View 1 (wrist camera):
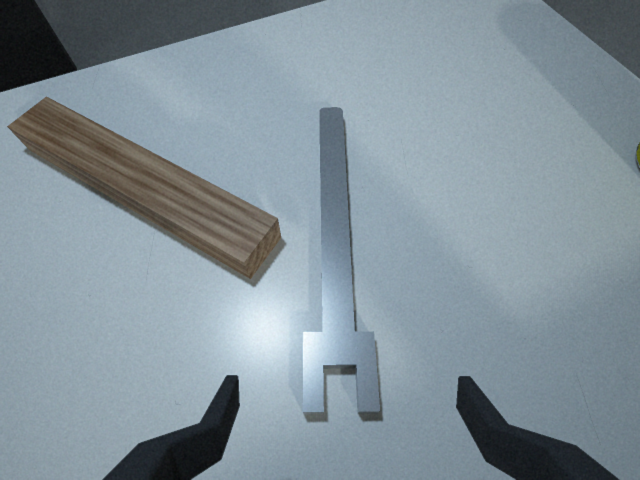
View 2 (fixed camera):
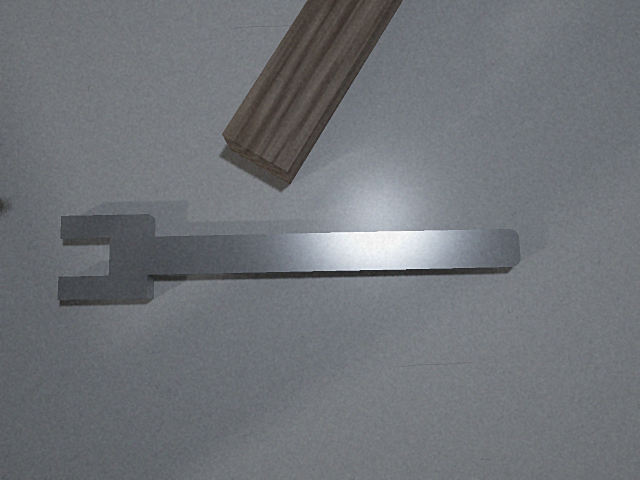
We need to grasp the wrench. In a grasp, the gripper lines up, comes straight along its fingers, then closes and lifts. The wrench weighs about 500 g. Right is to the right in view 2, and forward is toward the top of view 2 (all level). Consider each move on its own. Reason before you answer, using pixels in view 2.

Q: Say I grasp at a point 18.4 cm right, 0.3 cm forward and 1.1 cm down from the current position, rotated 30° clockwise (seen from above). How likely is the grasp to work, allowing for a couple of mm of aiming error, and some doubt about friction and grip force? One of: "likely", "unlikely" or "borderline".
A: Open fingertips: (389, 323) and (491, 138)
Their height above the table: 8.0 cm
Way in: clear.
Between the pads: nothing. They close 8.4 cm short of it.
Answer: unlikely

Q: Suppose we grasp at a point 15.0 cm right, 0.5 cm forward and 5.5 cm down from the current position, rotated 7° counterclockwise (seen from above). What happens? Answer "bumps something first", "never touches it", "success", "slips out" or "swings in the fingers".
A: Open fingertips: (338, 153) and (362, 329)
Their height above the table: 3.6 cm
Way in: clear.
Between the pads: nothing. They close 2.6 cm short of it.
Answer: never touches it
